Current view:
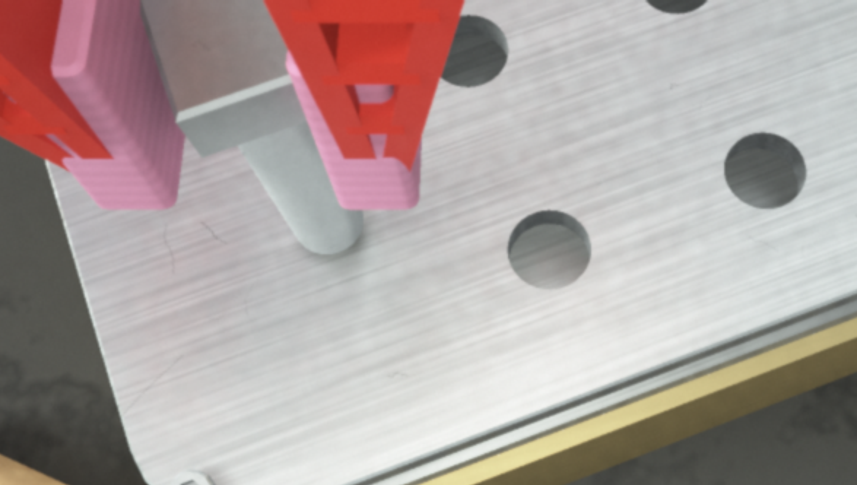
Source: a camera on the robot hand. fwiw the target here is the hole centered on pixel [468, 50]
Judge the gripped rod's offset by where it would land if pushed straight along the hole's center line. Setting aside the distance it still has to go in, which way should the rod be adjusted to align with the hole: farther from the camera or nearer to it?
Farther
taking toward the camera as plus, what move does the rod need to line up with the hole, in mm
-17.5 mm
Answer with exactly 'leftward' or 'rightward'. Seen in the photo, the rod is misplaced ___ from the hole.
leftward
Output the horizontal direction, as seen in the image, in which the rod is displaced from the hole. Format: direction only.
left
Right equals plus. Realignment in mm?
22.5 mm
